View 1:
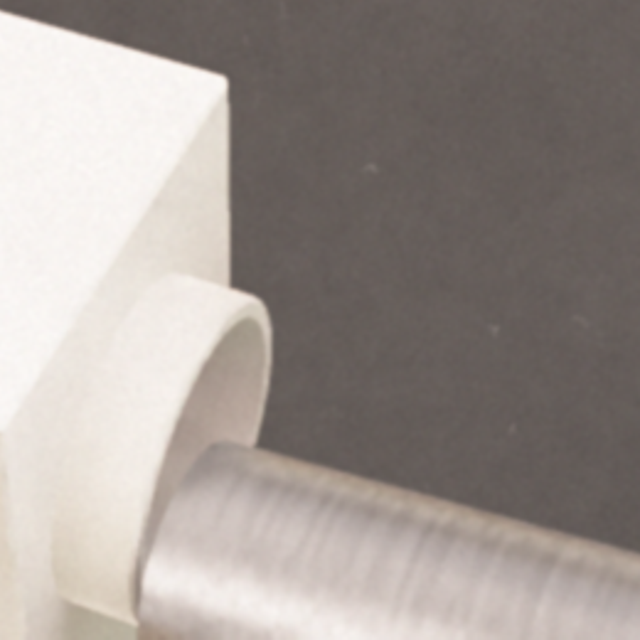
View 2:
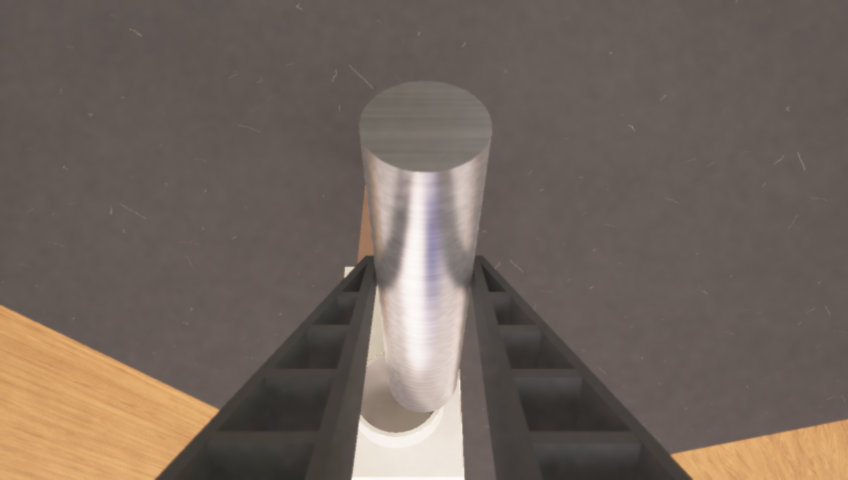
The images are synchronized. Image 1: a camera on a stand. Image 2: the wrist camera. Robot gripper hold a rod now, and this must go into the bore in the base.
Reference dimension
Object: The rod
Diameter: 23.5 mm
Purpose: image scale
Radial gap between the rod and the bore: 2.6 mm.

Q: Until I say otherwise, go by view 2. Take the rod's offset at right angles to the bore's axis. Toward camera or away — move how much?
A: 3.1 mm toward the camera.

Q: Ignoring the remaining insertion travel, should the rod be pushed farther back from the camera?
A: No.

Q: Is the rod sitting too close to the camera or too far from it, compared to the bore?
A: Too far

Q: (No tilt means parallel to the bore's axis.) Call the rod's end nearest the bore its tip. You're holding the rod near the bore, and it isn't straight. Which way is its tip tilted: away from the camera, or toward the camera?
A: away

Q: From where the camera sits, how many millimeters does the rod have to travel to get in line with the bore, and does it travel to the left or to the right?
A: 8.9 mm, to the left

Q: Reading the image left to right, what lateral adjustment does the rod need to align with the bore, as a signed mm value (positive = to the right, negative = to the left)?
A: -8.9 mm

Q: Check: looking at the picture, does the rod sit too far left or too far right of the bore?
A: Too far right
